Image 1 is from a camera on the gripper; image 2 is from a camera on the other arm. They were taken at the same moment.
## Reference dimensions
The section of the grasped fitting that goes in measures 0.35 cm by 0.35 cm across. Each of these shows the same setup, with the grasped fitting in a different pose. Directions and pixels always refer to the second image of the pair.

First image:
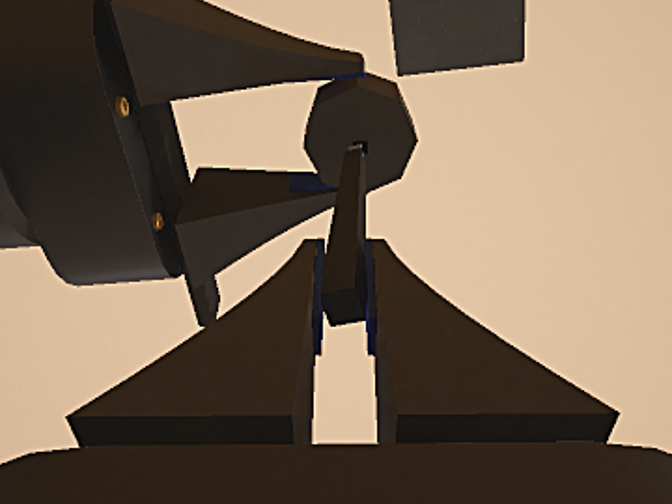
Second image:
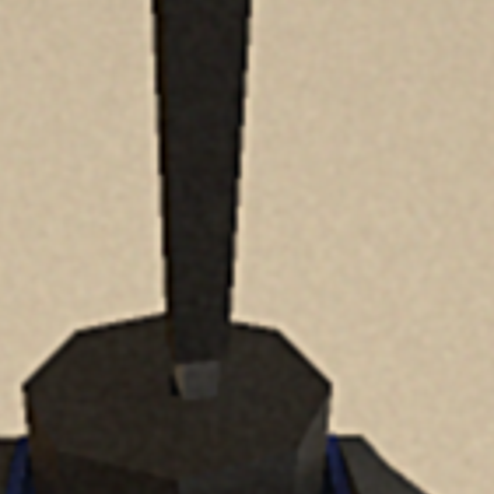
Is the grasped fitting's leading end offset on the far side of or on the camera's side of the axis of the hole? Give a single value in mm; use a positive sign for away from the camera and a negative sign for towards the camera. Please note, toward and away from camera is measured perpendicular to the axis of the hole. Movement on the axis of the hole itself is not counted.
-1
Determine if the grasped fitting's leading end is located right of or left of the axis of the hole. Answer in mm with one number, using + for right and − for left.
1
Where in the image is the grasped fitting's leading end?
[196, 388]

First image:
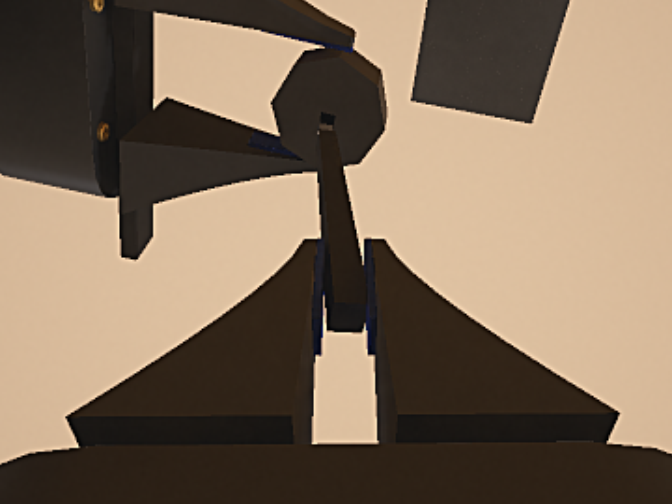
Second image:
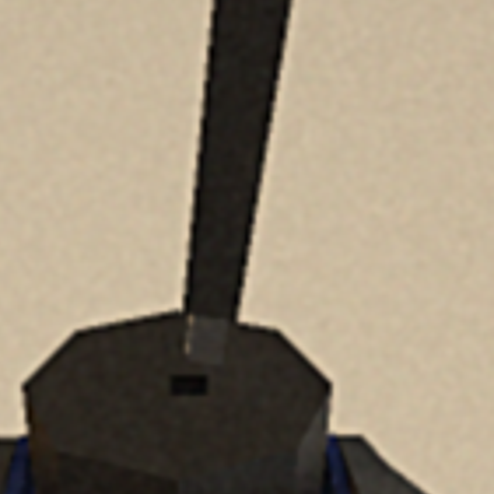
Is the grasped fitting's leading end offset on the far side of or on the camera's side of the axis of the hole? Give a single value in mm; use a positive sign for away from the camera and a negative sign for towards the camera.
0
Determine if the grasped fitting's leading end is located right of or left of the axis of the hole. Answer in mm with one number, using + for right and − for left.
1
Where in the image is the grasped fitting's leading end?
[203, 357]

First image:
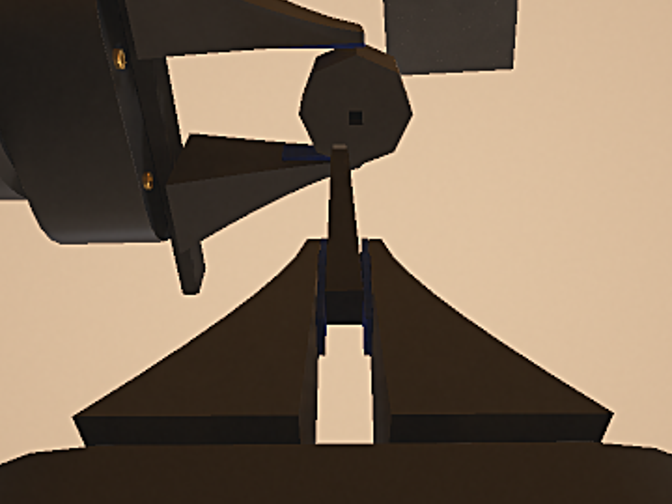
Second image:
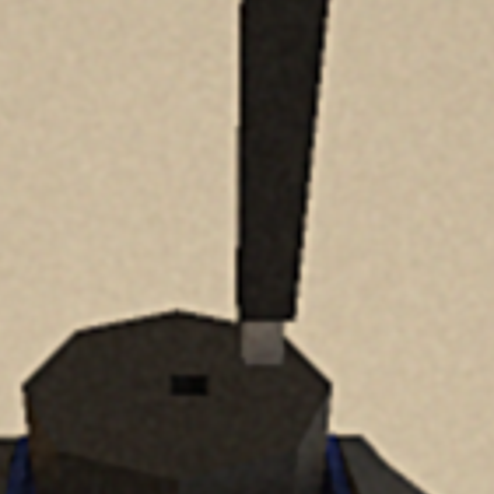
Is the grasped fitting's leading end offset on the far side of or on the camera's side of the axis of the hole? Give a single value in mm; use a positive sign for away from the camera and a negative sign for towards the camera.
-4
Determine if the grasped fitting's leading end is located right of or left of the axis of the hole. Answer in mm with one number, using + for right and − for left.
7
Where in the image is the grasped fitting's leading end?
[262, 355]

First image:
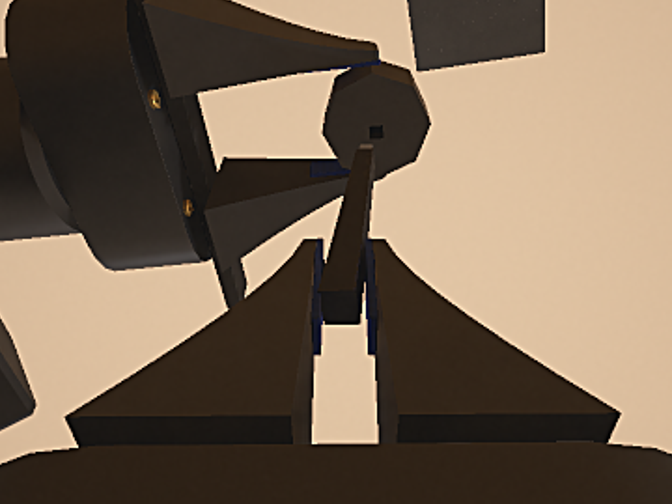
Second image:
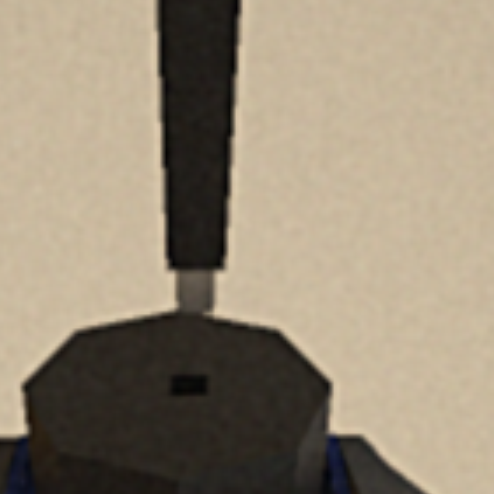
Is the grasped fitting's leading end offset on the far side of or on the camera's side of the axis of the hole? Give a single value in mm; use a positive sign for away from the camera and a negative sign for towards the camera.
-3
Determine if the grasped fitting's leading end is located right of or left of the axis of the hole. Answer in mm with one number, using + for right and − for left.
1
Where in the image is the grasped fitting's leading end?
[194, 303]

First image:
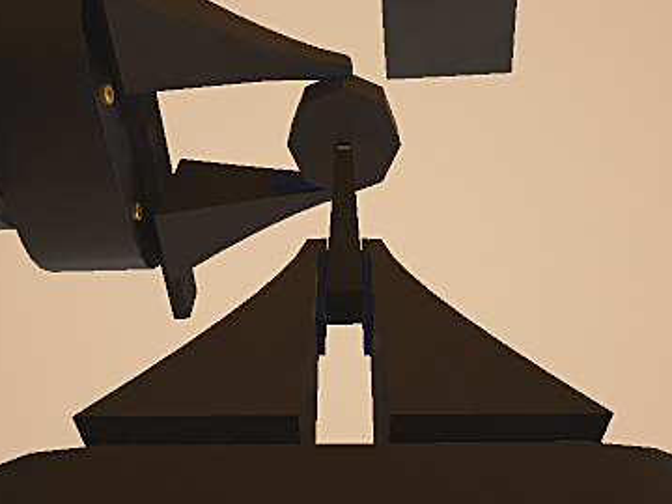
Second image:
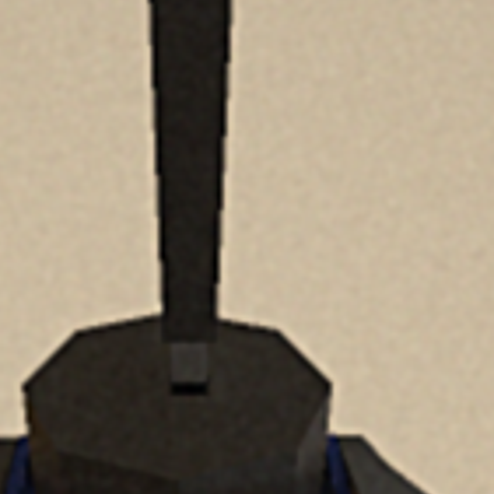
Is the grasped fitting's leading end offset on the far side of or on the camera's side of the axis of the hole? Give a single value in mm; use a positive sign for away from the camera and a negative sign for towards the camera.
0
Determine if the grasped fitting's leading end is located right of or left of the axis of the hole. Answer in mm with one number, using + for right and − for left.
0
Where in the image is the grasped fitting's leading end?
[189, 372]
